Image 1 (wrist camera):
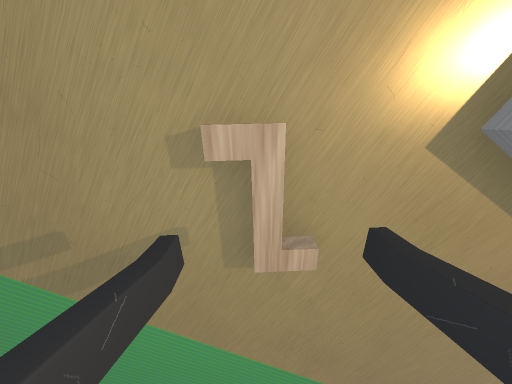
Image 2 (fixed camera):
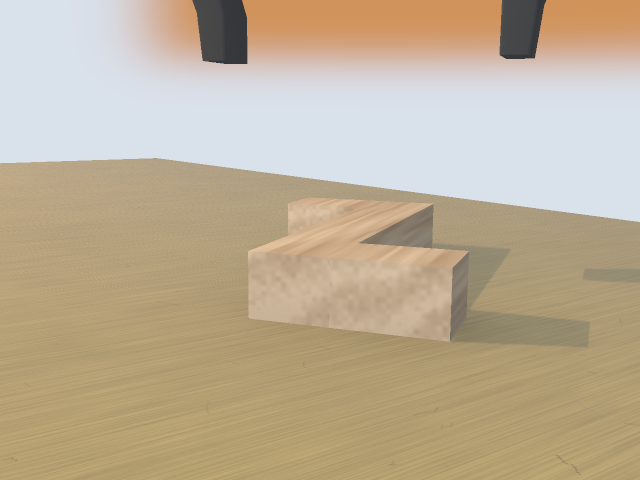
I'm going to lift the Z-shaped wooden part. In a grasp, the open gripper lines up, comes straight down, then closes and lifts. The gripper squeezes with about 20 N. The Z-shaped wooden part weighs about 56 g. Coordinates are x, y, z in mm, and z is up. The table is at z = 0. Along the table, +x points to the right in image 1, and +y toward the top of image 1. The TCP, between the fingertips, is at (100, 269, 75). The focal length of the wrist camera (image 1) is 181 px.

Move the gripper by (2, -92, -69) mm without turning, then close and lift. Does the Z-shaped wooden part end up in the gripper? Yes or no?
No
